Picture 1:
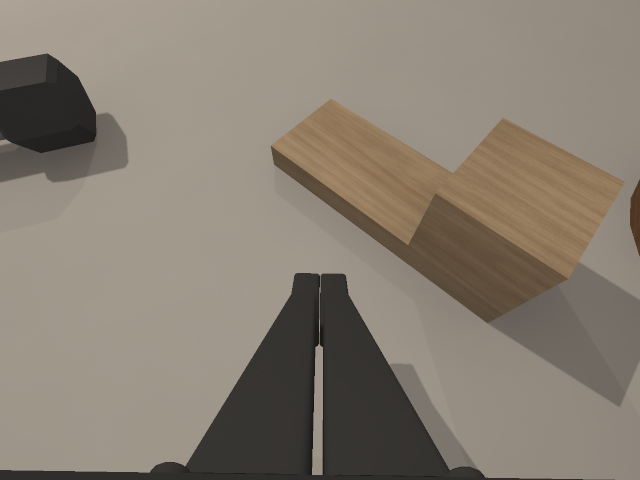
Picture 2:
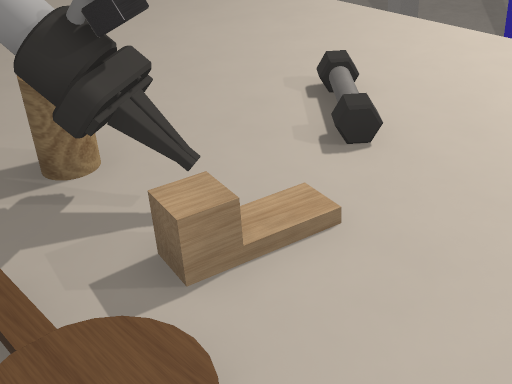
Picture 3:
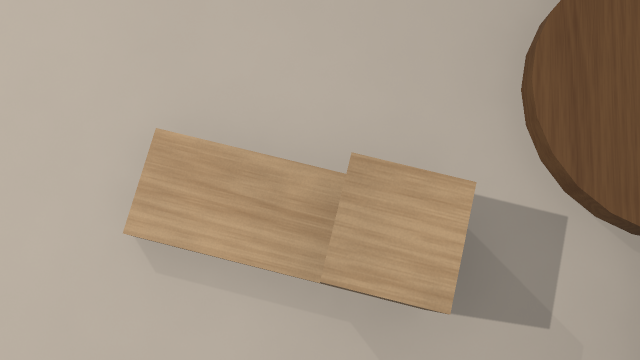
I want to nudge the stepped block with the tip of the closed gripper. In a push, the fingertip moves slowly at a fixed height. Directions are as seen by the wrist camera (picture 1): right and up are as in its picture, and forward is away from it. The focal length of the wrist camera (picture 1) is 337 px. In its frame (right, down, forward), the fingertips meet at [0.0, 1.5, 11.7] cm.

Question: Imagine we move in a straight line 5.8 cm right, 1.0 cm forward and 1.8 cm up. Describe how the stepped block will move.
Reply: It slides, and turns counterclockwise by about 15° (seen from above).

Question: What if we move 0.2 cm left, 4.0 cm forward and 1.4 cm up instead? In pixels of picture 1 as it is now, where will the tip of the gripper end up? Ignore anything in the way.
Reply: [315, 242]

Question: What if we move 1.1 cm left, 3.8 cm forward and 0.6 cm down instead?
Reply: [296, 286]

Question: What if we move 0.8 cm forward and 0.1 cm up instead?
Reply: [320, 277]

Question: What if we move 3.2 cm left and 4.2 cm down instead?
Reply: [229, 404]

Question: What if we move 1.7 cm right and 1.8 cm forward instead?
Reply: [363, 277]

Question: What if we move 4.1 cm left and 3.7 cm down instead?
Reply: [201, 389]

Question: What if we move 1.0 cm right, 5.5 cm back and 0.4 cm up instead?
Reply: [373, 300]
